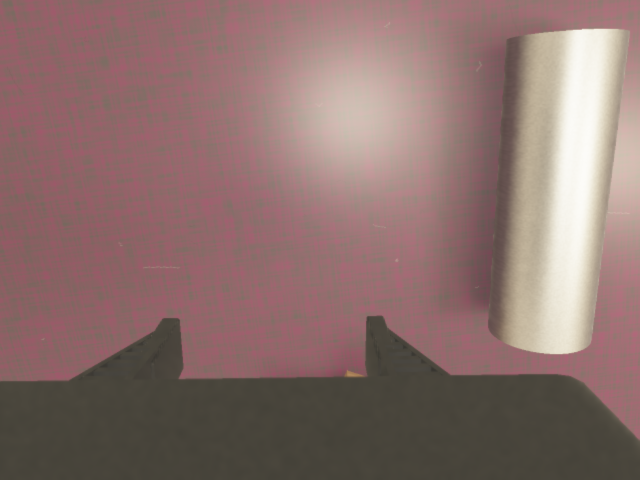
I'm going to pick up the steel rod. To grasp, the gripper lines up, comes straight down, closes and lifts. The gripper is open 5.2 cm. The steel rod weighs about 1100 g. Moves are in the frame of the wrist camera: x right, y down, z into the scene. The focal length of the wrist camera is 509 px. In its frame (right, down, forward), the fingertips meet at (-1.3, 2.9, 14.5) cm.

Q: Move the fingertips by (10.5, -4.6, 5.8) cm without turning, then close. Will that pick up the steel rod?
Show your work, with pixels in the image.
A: Open fingertips: (485, 196) and (614, 196)
Their height above the table: 1.7 cm
Way in: clear.
The fingers overlap it by 2.3 cm from their tips.
Width at the pads: 4.0 cm
Once gripped, the pads press on it head-on.
Weight: about 1100 g
Center of mass: (550, 195), 0.1 cm horizontally from the middle of where it's gripped
The pads can hold that.
Answer: Yes.

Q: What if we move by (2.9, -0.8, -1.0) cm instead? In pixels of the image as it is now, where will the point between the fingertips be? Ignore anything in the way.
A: (382, 321)

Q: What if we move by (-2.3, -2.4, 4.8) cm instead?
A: (224, 253)
